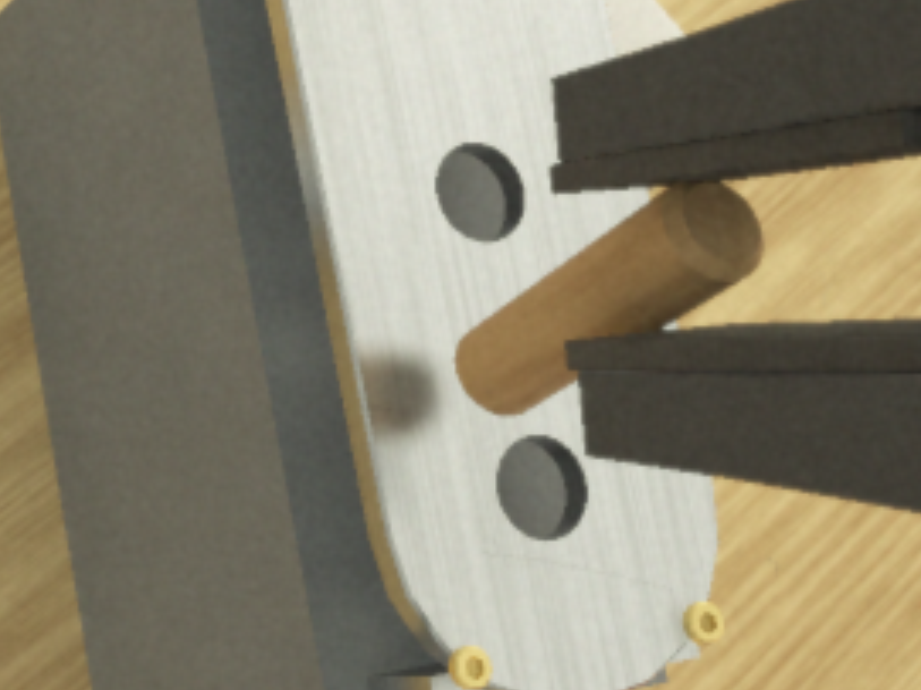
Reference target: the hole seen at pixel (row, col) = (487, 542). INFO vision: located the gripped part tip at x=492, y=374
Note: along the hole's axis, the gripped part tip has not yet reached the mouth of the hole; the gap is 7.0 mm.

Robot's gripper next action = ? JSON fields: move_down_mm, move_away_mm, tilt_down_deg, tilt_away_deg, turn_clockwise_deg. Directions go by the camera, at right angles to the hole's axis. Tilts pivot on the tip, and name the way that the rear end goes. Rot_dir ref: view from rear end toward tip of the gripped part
{"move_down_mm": 11.1, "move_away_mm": 7.2, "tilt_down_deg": 12, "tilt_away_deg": -1, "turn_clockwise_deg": 0}
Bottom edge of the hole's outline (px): x=555, y=540
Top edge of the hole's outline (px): x=528, y=435
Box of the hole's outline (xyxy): [496, 434, 587, 541]
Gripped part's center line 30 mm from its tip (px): x=698, y=237
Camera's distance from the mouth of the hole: 18.2 cm
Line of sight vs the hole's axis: 36°
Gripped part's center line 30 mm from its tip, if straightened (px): x=720, y=313
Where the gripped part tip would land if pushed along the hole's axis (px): x=449, y=386
